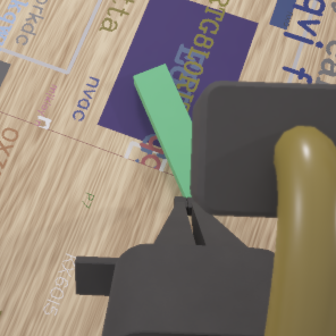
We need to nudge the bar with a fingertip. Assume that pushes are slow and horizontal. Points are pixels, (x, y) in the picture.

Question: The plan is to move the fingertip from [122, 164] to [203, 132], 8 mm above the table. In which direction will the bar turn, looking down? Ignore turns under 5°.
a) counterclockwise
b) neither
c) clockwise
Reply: a
